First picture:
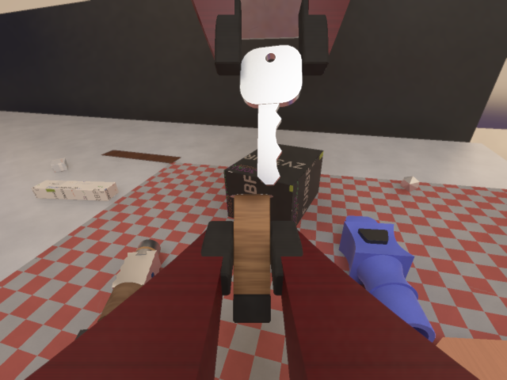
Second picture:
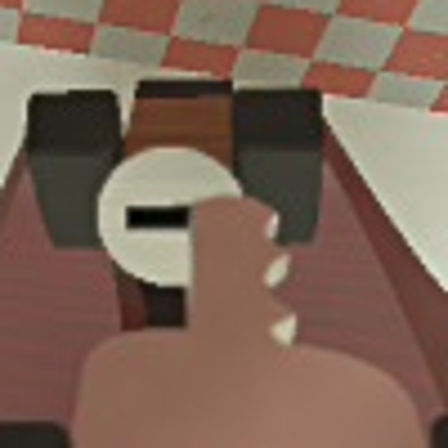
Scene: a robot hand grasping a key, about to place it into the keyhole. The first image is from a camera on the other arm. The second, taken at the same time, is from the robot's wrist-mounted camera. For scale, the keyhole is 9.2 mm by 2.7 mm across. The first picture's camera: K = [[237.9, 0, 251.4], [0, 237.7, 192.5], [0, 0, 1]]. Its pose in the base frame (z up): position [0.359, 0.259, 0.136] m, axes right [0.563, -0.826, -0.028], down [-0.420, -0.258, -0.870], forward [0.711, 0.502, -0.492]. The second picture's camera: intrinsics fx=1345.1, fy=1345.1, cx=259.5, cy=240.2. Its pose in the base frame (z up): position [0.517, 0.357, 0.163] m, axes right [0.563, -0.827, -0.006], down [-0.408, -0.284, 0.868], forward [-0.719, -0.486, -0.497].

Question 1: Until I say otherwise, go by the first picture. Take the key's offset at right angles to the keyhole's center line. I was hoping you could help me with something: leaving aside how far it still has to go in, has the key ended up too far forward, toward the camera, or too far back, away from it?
back
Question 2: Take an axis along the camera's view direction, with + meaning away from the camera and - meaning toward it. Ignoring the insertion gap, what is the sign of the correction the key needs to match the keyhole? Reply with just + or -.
-
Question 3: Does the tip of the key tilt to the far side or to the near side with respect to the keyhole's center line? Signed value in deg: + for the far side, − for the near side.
0
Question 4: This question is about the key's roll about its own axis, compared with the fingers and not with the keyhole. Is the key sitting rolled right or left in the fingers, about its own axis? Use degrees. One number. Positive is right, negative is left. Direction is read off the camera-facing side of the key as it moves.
-10
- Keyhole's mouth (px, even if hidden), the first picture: [251, 196]
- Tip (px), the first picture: [269, 185]
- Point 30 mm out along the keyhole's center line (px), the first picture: [251, 114]
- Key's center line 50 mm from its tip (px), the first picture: [270, 58]
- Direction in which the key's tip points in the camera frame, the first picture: [-0.02, 0.99, -0.13]
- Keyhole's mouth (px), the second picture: [172, 217]
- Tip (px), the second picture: [236, 206]
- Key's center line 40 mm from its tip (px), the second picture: [248, 423]
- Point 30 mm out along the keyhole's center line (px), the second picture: [155, 360]
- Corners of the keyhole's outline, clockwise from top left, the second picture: [125, 205], [218, 203], [219, 229], [126, 231]
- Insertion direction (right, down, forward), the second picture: [-0.02, -0.39, 0.92]
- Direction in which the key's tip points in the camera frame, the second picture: [-0.04, -0.39, 0.92]
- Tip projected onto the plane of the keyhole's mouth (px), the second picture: [236, 189]
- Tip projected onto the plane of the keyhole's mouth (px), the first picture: [269, 197]
